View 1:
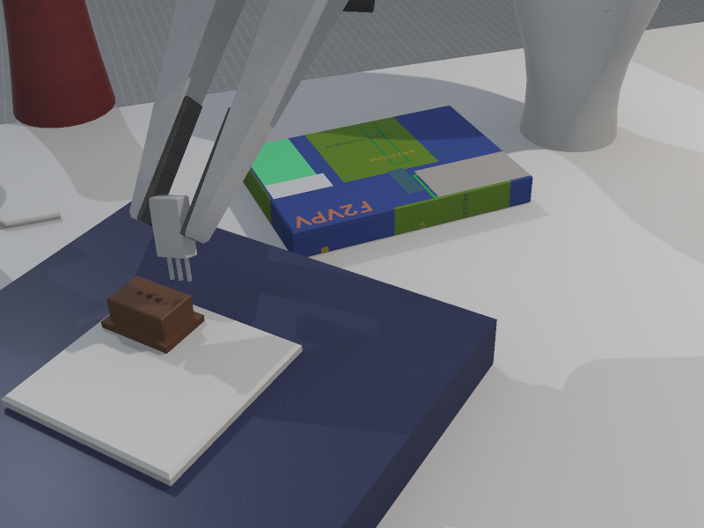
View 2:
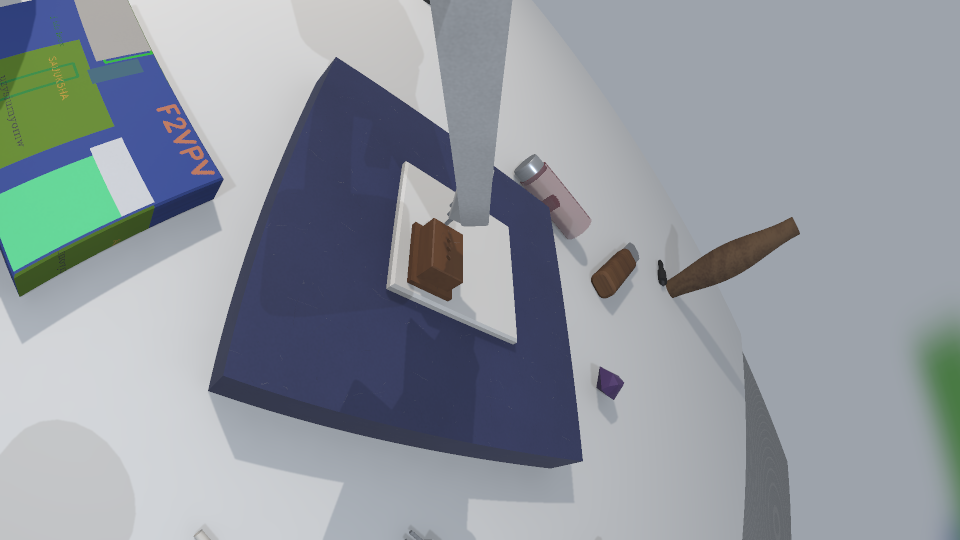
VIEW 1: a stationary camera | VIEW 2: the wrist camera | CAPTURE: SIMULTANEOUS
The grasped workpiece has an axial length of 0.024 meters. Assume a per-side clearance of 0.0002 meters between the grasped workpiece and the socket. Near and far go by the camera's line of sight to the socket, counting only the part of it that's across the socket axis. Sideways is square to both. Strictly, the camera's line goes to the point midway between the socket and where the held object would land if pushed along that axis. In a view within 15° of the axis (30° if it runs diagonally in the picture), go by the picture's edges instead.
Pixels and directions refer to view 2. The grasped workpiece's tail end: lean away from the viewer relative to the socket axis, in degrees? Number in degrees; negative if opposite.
-21
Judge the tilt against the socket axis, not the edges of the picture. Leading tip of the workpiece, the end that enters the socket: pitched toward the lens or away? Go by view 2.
Away
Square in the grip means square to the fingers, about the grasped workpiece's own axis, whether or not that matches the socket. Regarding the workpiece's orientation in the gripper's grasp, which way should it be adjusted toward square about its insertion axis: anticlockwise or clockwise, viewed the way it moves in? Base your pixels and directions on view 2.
Anticlockwise
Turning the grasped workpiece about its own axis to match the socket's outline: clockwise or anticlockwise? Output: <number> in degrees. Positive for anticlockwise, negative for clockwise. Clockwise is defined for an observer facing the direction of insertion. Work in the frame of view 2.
4
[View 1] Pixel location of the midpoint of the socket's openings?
[148, 296]
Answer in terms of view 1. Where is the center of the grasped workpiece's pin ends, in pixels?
[181, 280]
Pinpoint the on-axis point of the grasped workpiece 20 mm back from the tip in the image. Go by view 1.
[170, 211]
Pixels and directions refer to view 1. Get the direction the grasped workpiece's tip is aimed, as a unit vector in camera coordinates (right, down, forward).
[0.11, 0.96, 0.24]
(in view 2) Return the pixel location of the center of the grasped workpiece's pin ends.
[449, 214]
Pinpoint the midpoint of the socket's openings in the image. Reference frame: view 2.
[448, 249]
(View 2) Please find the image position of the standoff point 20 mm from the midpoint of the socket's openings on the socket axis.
[492, 219]
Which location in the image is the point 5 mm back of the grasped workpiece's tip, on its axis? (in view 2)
[455, 208]
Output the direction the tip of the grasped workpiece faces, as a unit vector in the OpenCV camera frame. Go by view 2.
[-0.48, 0.28, 0.83]
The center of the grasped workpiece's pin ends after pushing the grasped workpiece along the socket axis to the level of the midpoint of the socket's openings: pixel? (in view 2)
[438, 222]
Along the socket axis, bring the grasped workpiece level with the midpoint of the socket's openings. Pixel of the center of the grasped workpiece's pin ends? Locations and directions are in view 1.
[183, 295]
